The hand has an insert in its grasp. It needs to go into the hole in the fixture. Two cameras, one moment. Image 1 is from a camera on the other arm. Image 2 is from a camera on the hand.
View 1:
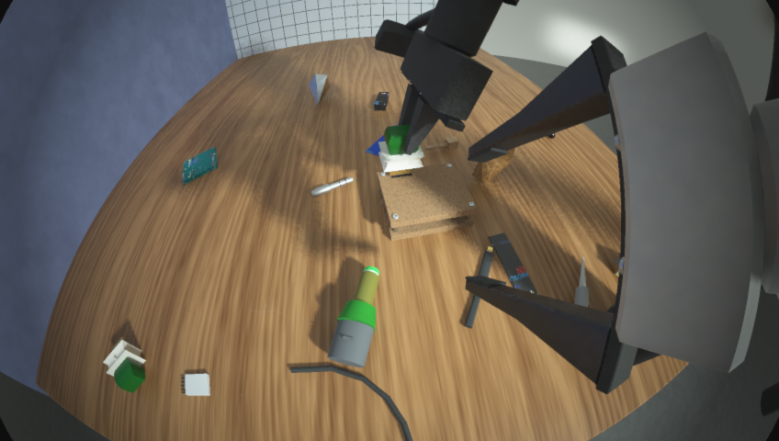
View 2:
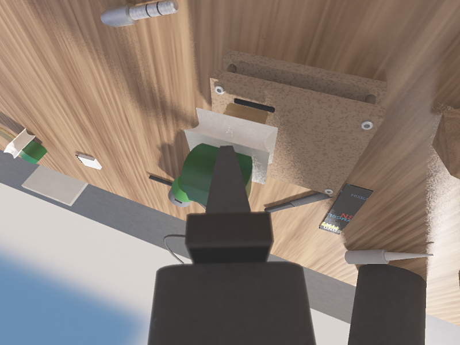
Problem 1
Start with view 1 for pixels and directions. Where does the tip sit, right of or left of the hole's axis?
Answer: Left
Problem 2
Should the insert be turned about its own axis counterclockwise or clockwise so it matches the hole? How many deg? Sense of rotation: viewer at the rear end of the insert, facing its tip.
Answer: Clockwise, 0.1°
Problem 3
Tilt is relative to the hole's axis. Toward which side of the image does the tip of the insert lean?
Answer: Left
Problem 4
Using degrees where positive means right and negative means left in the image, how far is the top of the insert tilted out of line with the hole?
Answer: 1.8°
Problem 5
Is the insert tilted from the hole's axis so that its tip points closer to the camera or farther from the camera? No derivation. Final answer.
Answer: Farther
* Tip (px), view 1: (399, 173)
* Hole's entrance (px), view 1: (401, 175)
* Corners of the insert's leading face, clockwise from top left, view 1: (389, 173), (409, 170), (410, 173), (390, 175)
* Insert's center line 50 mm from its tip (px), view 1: (401, 134)
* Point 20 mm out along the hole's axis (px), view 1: (401, 160)
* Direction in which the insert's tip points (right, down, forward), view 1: [-0.01, 0.59, 0.81]
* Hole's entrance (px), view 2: (254, 105)
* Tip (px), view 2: (248, 109)
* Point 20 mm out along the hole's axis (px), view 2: (241, 131)
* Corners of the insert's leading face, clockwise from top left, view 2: (228, 102), (268, 111), (267, 116), (229, 106)
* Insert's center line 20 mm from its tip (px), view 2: (235, 138)
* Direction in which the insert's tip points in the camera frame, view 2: [0.34, -0.83, 0.45]
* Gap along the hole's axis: 4 mm
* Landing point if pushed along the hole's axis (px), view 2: (250, 104)
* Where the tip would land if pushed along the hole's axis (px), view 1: (399, 175)
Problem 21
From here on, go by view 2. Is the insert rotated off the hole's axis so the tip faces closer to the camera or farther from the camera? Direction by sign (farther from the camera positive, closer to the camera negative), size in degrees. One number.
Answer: -5.0
